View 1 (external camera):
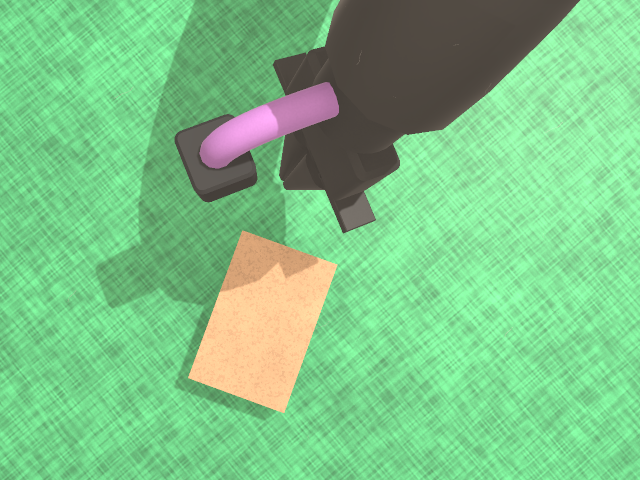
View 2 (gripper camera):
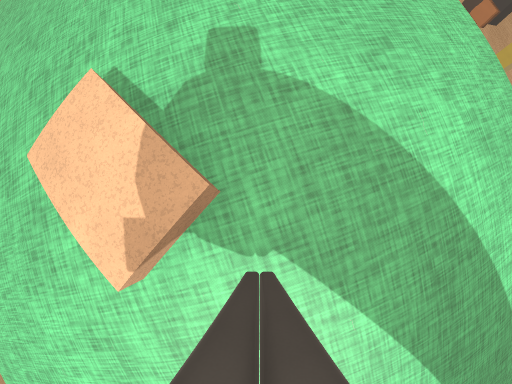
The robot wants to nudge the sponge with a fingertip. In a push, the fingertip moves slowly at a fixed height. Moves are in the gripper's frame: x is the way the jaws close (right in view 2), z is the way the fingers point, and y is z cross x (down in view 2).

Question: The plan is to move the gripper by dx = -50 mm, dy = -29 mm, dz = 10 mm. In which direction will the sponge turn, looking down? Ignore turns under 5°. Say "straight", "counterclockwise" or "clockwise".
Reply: straight

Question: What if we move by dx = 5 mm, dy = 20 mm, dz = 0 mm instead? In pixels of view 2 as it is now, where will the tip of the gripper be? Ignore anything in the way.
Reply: (270, 315)

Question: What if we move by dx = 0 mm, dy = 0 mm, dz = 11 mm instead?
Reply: (259, 267)

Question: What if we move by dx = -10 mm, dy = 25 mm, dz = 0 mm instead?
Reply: (237, 321)

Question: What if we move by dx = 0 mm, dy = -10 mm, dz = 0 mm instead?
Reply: (259, 261)

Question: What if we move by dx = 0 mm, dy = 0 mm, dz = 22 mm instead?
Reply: (259, 256)
